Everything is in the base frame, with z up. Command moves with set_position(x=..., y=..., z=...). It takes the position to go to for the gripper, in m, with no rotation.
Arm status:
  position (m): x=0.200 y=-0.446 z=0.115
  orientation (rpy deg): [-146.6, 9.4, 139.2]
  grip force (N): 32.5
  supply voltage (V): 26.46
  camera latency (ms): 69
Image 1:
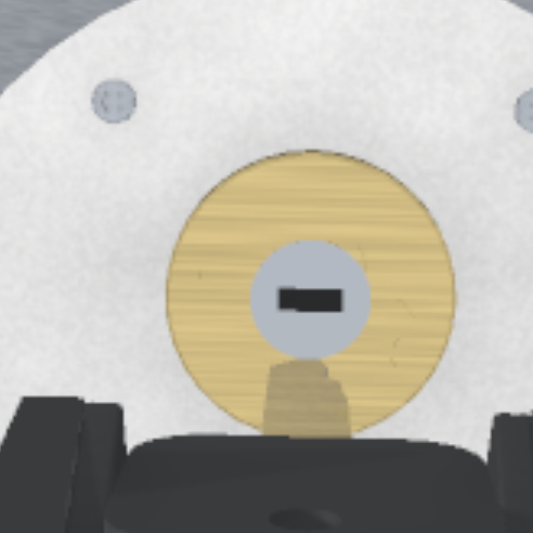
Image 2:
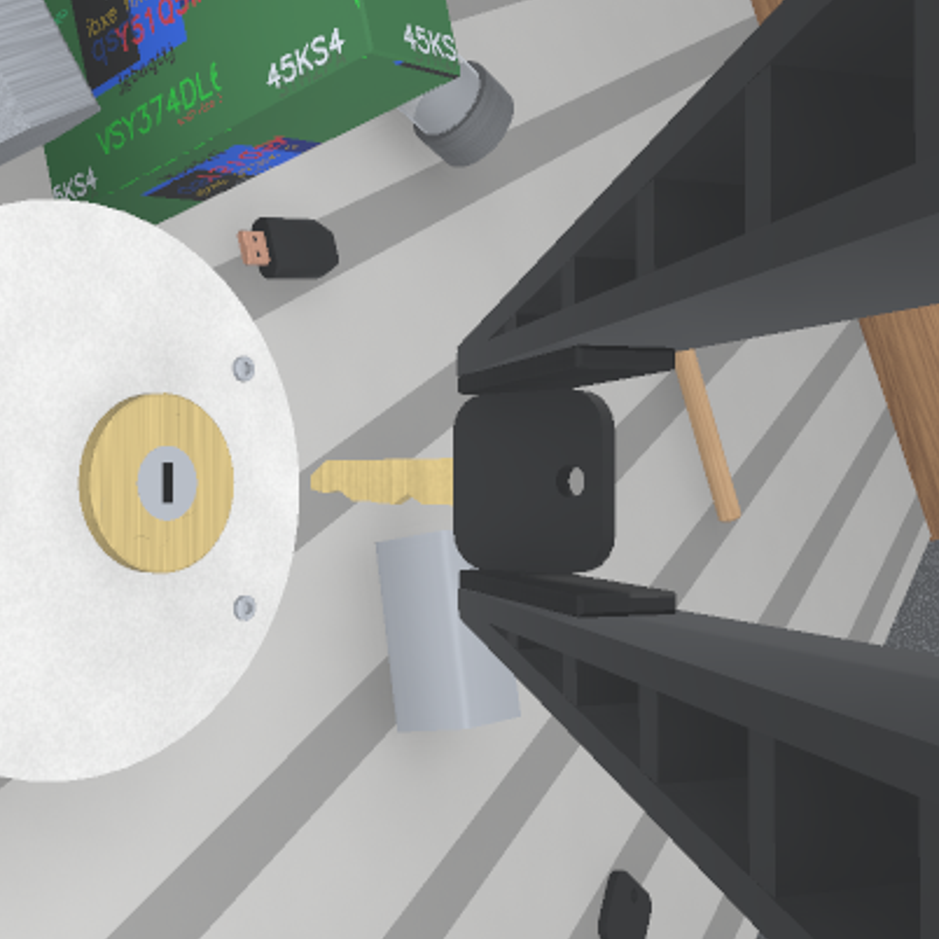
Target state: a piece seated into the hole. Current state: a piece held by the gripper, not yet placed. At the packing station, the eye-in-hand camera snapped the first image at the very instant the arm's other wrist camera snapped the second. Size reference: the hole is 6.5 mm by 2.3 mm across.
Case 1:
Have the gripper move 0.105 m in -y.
set_position(x=0.200, y=-0.551, z=0.115)
